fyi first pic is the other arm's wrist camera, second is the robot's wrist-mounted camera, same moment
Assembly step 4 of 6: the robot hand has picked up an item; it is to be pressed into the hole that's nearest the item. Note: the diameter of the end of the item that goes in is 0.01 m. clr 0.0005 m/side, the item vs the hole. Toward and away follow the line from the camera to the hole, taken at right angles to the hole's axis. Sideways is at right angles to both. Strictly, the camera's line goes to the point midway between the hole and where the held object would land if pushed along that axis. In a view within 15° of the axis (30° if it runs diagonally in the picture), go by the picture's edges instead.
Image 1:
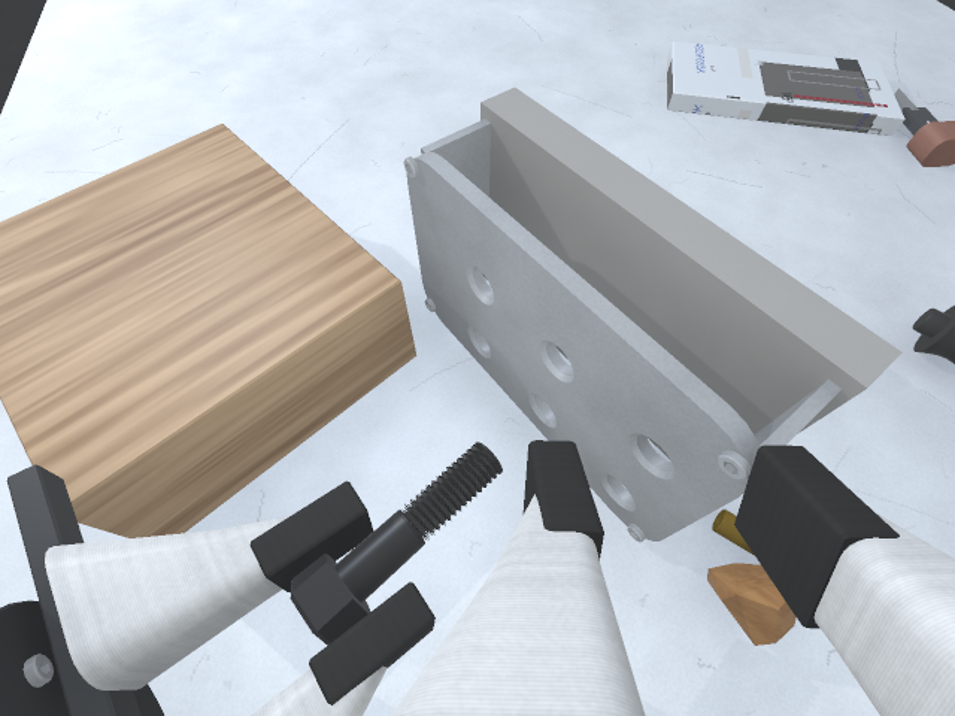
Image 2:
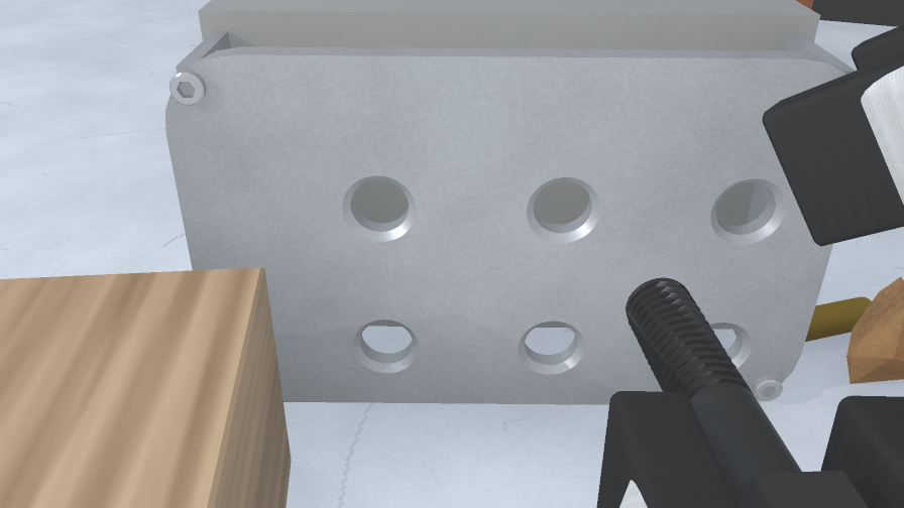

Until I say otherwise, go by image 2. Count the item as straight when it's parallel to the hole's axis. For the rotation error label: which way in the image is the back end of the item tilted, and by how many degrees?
Right, 5°
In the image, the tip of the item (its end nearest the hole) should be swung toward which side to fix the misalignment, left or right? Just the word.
right
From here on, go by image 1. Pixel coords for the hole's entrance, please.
(556, 361)
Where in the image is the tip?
(489, 456)
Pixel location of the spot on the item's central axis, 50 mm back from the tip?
(313, 615)
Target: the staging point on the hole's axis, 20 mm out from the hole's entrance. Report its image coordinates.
(499, 401)
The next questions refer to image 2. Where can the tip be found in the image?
(656, 304)
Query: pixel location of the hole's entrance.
(563, 211)
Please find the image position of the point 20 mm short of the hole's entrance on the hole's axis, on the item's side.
(577, 267)
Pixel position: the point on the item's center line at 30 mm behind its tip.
(736, 447)
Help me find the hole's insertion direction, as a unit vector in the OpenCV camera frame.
[0.01, -0.50, 0.86]
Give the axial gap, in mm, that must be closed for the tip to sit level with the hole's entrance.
31 mm
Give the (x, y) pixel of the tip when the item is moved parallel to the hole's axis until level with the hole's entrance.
(619, 208)
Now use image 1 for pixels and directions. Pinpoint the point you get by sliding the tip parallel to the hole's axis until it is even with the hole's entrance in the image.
(582, 386)
